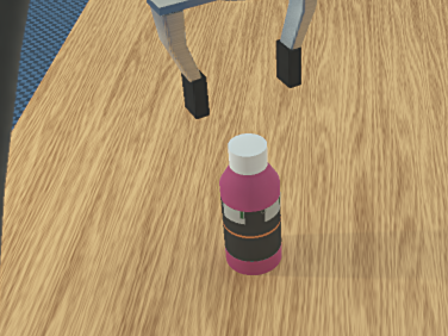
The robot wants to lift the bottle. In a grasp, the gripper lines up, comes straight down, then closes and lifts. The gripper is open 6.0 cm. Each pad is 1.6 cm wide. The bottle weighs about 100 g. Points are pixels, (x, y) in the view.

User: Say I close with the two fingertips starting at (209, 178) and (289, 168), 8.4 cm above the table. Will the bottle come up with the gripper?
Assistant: Yes.
